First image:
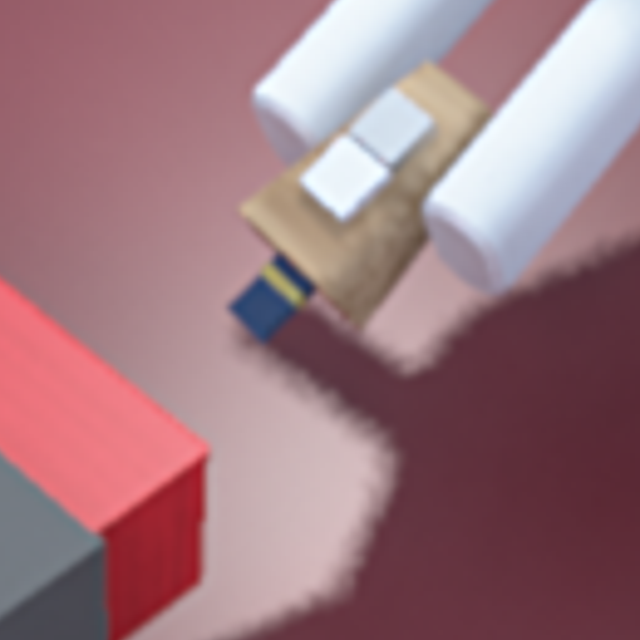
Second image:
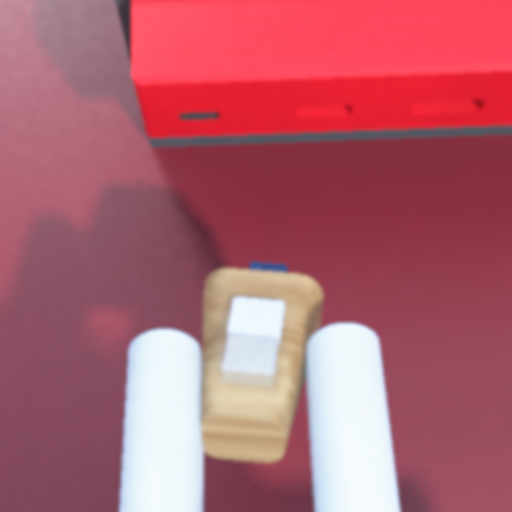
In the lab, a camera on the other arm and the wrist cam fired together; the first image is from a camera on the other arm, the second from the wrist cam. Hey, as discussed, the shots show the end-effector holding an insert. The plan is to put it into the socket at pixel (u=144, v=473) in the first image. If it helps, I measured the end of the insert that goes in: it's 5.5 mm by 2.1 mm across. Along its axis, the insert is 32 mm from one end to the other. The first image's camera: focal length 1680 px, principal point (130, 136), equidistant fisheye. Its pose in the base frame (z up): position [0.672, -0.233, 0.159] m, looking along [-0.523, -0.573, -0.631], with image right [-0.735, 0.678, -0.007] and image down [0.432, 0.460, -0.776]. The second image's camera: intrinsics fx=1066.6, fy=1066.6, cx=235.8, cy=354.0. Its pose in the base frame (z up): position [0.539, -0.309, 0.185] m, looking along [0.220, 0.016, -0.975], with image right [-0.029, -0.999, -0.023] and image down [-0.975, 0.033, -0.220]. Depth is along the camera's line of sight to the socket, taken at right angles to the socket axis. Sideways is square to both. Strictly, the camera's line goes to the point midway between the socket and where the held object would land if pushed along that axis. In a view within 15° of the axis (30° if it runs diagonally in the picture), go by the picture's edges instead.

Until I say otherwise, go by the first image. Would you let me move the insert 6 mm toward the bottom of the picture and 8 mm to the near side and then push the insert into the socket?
Not yet. Tilt the insert's tail end 10° toward the bottom of the picture and 31° to the far side, pivoting on its tip. Then make that move, and slide it straight in.
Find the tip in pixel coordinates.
(243, 326)
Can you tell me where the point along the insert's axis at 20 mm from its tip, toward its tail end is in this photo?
(384, 183)
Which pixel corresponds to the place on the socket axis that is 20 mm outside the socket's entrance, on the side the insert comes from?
(299, 360)
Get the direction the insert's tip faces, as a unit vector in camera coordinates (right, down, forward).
[-0.71, 0.71, -0.03]
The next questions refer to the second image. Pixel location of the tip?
(268, 268)
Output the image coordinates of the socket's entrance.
(199, 116)
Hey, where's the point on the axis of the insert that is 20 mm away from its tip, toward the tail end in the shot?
(253, 369)
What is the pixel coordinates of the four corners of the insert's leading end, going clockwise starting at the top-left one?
(249, 261), (288, 264), (287, 275), (249, 272)
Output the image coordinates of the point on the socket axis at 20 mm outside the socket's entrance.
(202, 248)
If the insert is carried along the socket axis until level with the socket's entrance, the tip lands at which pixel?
(263, 124)
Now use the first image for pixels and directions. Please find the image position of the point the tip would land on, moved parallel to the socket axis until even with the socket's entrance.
(77, 442)
